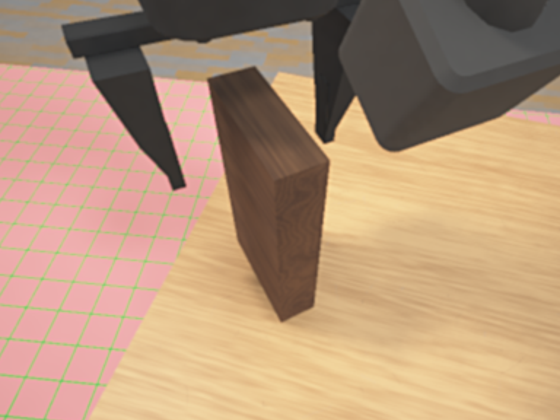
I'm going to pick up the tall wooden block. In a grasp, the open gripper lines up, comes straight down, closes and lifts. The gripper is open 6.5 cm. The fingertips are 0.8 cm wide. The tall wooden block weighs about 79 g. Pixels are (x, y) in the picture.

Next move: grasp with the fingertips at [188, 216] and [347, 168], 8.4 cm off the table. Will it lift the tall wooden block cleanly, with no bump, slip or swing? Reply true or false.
true
